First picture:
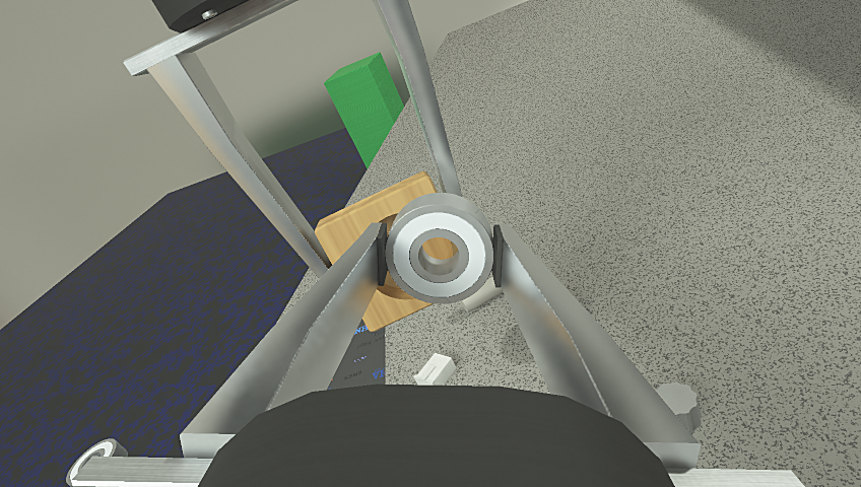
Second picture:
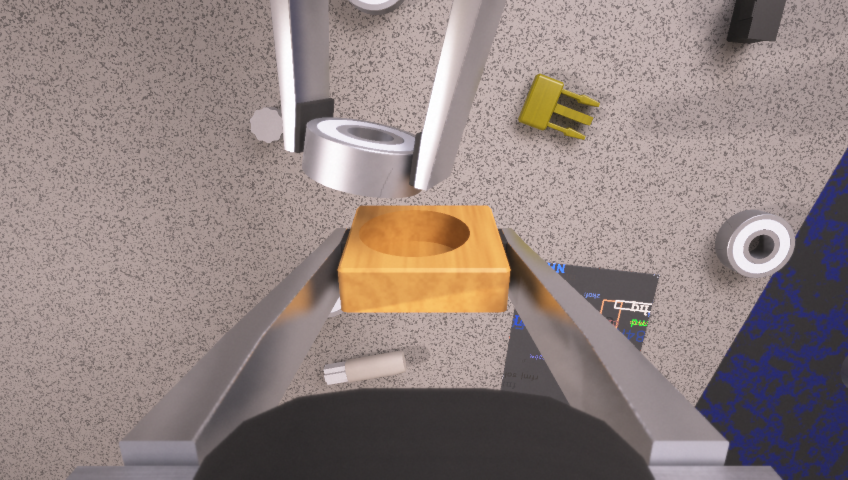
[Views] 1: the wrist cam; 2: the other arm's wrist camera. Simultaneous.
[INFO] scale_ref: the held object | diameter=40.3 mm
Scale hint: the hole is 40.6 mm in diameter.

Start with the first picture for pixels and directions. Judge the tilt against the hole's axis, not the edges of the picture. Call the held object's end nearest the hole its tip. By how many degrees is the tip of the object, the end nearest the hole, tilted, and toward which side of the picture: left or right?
11.4° to the right
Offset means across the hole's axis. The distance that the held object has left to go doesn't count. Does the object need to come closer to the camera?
No.
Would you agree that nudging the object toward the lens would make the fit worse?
Yes
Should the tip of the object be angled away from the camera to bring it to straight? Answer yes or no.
yes
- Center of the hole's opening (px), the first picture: [407, 257]
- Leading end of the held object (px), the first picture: [441, 241]
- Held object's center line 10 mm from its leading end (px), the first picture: [439, 252]
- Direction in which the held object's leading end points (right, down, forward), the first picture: [0.07, -0.39, 0.92]
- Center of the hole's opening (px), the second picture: [414, 231]
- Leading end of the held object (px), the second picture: [363, 175]
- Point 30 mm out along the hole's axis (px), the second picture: [413, 151]
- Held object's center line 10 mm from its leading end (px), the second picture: [368, 146]
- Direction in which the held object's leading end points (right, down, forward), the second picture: [-0.21, 0.90, 0.39]
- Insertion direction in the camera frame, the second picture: [0.00, 0.90, 0.44]
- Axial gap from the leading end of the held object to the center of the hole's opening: 23.9 mm
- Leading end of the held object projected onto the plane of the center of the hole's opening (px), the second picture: [367, 239]
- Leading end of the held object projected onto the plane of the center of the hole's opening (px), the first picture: [434, 226]
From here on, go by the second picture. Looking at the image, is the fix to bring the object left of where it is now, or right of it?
The fix is to bring it right.
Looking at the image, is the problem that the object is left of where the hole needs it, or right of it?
It's left of it.
